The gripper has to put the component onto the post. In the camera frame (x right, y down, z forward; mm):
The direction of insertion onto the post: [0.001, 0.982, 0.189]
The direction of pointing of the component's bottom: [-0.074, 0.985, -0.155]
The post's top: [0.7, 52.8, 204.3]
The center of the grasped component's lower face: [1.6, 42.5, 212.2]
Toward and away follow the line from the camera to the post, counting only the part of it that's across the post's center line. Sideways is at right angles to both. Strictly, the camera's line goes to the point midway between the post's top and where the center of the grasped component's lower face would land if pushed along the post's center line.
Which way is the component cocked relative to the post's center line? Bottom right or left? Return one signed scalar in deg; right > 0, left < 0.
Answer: -4

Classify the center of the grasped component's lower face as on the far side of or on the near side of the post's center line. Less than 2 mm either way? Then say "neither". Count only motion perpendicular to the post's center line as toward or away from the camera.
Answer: Far side

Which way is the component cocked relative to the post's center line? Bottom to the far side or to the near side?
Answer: Near side

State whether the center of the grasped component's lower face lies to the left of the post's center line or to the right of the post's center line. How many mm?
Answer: Right, 1 mm
